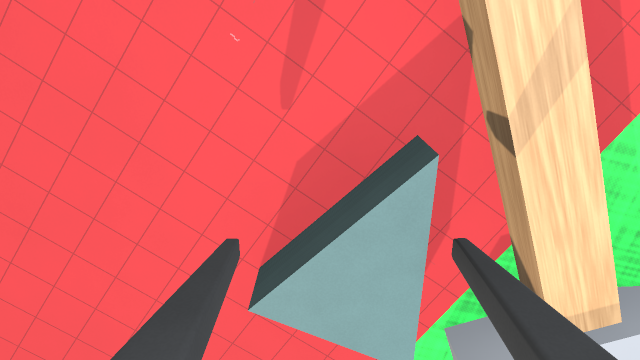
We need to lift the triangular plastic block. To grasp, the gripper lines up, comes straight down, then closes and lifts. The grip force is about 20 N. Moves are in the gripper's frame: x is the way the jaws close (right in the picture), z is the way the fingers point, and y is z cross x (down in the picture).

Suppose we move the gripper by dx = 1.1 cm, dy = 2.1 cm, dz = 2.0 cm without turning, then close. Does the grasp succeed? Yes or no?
No

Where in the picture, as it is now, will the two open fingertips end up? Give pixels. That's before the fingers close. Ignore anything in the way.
[278, 268] and [458, 267]

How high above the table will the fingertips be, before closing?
1.0 cm

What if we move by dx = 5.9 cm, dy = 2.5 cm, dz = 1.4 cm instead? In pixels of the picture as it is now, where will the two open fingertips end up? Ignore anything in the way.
[392, 284] and [578, 284]
